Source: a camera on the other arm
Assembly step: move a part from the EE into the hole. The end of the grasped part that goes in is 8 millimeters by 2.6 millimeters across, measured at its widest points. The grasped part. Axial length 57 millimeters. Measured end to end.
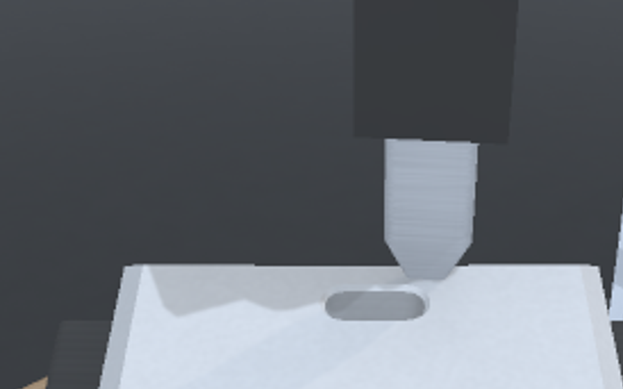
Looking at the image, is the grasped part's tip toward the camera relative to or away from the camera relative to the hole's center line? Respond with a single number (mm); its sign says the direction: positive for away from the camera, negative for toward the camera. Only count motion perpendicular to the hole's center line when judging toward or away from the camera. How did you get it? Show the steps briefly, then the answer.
Tip at [426, 275], hole at [375, 302]
Gap along the axis ≈ 0.2 mm
Pushed straight in, it lands at [426, 277]
Its miss has a component of 26.7 px away from the camera
Scale that way ≈ 7.58 px/mm
Offset = 26.7 / 7.58 = 3.5 mm
Answer: 3.5
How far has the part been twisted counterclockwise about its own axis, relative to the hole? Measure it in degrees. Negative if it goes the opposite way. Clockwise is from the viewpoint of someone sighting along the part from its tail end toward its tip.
-5
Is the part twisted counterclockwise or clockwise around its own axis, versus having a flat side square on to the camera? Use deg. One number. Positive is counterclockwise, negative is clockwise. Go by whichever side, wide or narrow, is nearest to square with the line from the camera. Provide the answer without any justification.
-1
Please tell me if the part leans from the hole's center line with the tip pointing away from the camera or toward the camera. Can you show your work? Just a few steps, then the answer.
If it were straight, the part would be seen about 47° from end-on
It's seen about 53° from end-on
Its tail end leans 53 - 47 = 6° away from the camera, so its tip points toward the camera
Answer: toward
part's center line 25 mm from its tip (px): [435, 28]
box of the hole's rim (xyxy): [325, 288, 424, 316]
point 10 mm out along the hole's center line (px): [375, 217]
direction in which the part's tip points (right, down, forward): [0.00, 0.84, 0.54]
